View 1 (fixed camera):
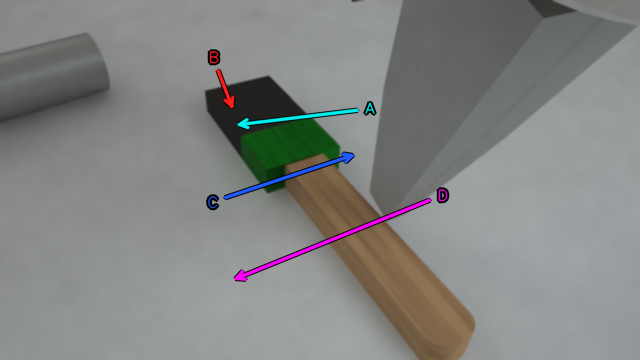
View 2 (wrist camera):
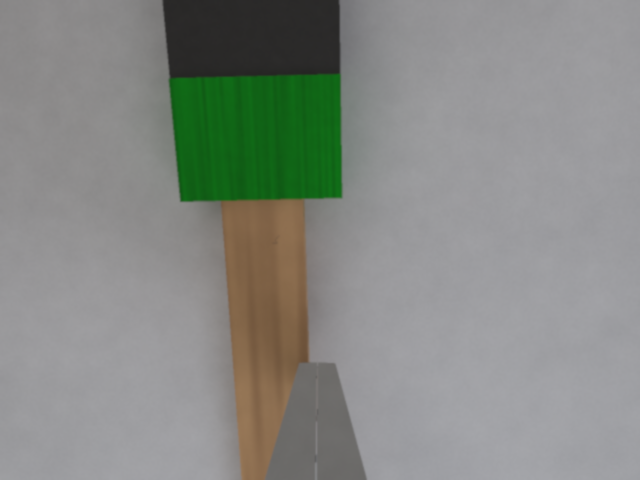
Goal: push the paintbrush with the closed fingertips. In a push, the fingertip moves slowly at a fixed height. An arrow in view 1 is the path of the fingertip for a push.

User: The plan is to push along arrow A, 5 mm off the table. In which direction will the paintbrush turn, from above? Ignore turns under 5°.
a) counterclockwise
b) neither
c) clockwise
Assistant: a
